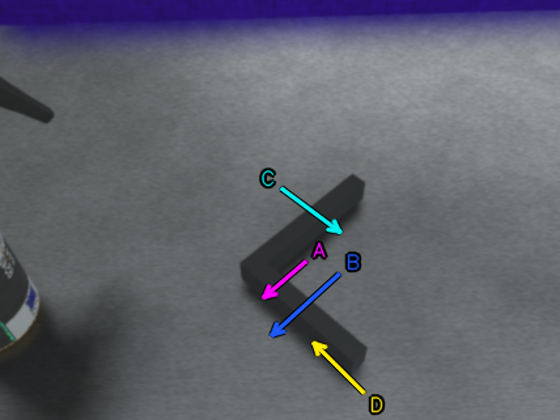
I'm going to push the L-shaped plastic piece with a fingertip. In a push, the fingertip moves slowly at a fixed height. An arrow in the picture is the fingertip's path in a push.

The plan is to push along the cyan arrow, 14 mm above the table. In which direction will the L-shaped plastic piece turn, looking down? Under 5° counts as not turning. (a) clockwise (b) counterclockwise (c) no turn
a

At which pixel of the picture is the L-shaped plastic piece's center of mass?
(306, 263)

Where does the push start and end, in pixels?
From (282, 189) to (339, 231)
